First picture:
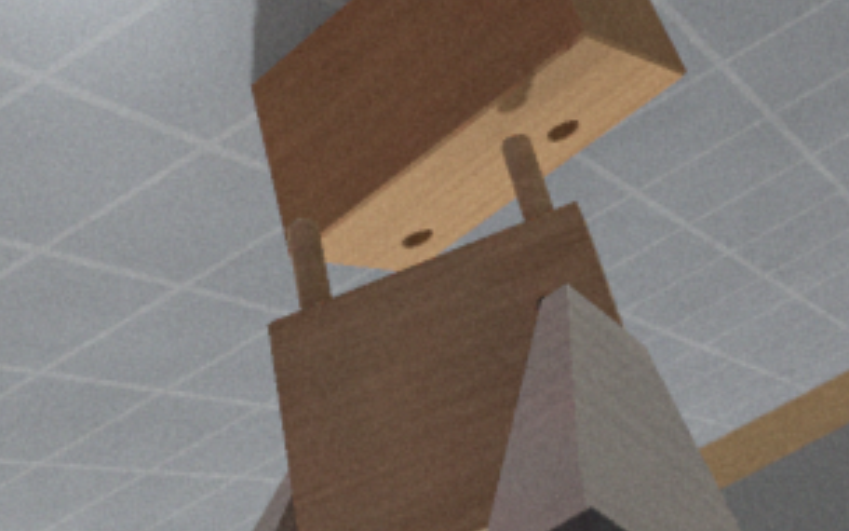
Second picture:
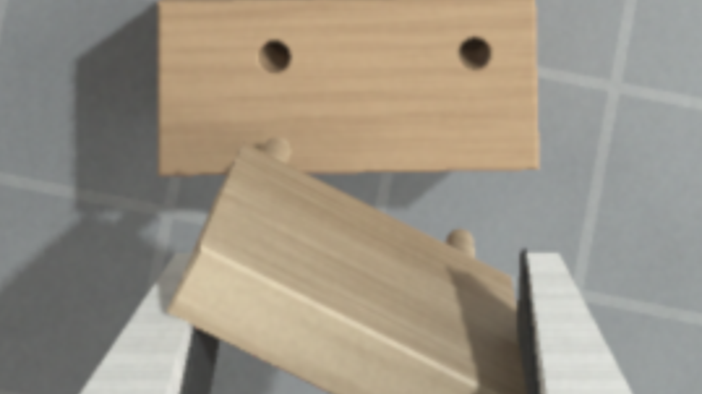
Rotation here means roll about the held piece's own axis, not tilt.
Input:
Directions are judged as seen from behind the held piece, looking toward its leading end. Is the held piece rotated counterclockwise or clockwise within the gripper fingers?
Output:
clockwise
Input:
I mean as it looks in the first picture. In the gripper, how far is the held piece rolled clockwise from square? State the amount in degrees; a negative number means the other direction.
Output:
+27
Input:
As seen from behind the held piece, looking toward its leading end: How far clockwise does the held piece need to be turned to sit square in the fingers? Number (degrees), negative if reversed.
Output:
-27
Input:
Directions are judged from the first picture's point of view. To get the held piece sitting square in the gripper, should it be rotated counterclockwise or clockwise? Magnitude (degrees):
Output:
27° counterclockwise
